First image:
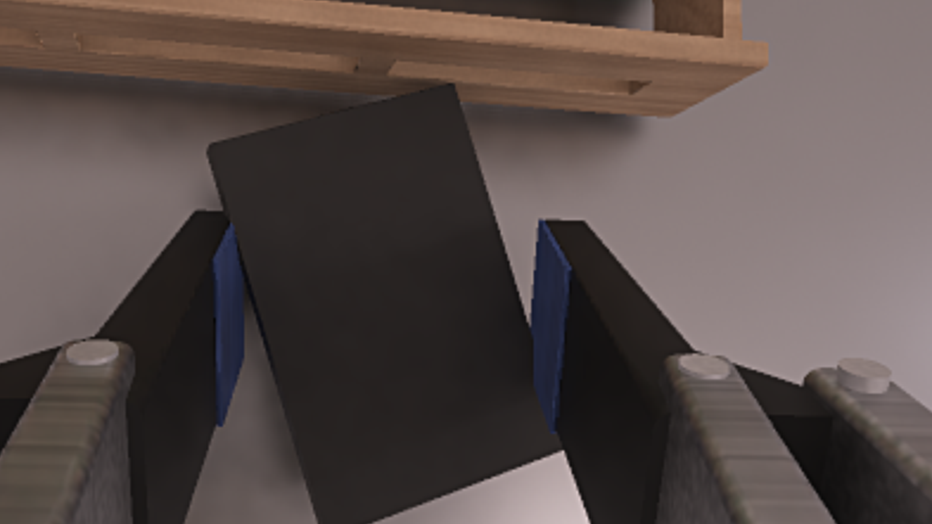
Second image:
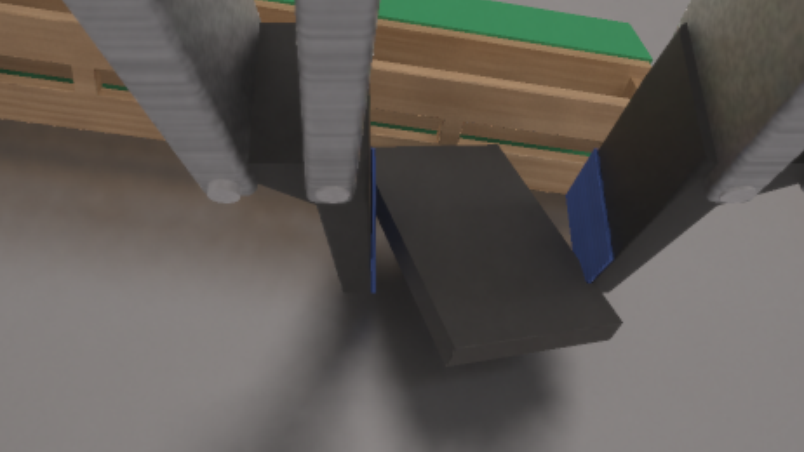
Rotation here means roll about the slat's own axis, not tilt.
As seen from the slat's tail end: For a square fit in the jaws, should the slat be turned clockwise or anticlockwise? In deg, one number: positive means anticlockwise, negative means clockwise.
+14
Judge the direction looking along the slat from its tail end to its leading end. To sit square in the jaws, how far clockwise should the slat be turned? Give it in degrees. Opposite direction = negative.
-14
